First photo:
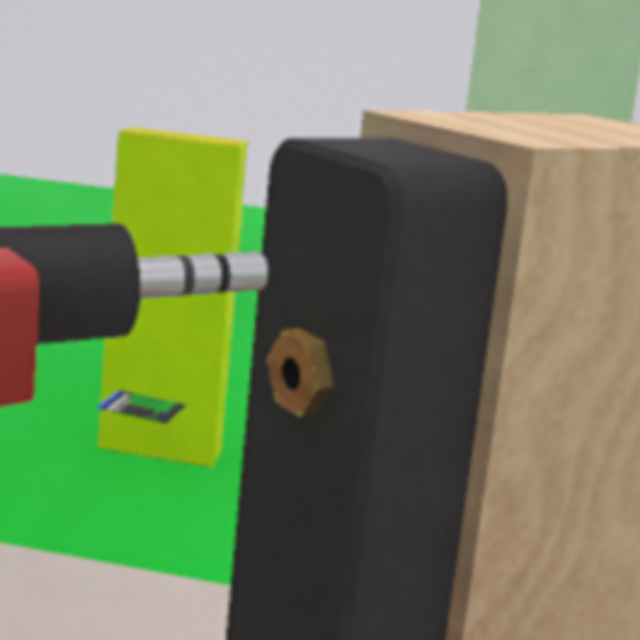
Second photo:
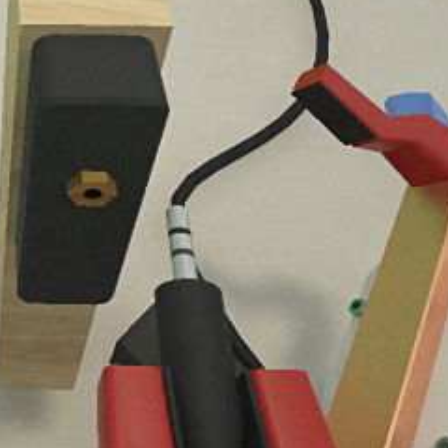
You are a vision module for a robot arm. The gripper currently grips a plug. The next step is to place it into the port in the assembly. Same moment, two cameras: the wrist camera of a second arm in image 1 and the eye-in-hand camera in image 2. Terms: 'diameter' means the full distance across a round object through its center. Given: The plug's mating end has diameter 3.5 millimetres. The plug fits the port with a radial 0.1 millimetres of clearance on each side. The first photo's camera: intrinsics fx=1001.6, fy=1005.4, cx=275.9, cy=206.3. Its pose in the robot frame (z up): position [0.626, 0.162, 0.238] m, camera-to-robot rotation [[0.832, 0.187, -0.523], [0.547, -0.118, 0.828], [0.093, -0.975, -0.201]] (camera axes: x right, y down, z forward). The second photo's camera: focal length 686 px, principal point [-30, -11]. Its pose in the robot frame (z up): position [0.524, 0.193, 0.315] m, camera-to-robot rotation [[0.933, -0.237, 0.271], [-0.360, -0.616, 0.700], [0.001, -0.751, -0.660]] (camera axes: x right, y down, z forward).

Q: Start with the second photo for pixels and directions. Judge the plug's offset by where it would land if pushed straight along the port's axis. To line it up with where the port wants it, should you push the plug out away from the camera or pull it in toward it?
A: Push out
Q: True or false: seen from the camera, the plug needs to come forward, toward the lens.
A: False
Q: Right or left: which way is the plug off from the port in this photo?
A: It's off to the right.
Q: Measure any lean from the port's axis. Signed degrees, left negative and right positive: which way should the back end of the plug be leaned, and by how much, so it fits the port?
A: +5°
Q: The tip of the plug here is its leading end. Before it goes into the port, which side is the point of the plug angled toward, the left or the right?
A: It's angled toward the right.
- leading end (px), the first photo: [262, 270]
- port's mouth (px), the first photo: [291, 373]
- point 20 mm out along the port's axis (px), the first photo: [127, 400]
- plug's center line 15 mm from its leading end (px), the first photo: [108, 280]
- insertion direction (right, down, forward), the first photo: [0.82, -0.04, 0.57]
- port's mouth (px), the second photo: [92, 193]
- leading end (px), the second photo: [176, 209]
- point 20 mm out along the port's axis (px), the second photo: [106, 297]
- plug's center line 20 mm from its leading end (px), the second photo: [193, 335]
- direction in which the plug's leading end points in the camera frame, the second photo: [0.10, -0.66, 0.75]
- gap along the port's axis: 0.012 m
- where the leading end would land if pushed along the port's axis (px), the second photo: [161, 145]
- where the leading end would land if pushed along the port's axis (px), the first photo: [366, 261]
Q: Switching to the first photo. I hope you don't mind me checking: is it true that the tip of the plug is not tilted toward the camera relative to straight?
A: No
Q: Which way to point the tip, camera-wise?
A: Away from the camera.
